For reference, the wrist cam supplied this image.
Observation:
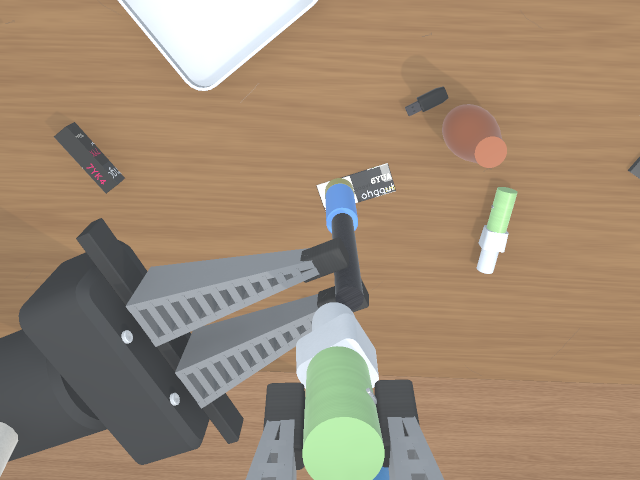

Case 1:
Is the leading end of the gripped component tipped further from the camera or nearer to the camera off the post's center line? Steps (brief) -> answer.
If it were straight, the gripped component would be seen about 34° from end-on
It's seen about 20° from end-on
Its tail end leans 34 - 20 = 14° nearer to the camera, so its leading end points further from the camera
Answer: Further
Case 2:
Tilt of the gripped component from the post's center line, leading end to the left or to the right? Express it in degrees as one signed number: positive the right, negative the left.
-1
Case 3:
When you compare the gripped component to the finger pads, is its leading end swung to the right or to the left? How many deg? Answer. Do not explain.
1° left
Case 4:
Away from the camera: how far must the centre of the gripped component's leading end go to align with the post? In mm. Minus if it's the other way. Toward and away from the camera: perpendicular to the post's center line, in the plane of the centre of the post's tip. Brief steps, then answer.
Leading end at (333, 322), post at (349, 298)
Gap along the axis ≈ 4.0 mm
Pushed straight on, it lands at (333, 316)
Its miss has a component of 16.8 px further from the camera
Scale that way ≈ 2.37 px/mm
Offset = 16.8 / 2.37 = 7.1 mm
Answer: -7.1
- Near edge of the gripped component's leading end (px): (332, 302)
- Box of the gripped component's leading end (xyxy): [312, 302, 355, 343]
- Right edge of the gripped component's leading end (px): (355, 321)
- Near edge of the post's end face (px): (348, 286)
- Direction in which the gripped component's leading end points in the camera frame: [0.00, -0.21, 0.98]
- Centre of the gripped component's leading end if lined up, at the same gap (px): (350, 304)
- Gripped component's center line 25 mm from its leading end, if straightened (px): (336, 368)
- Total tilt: 14°
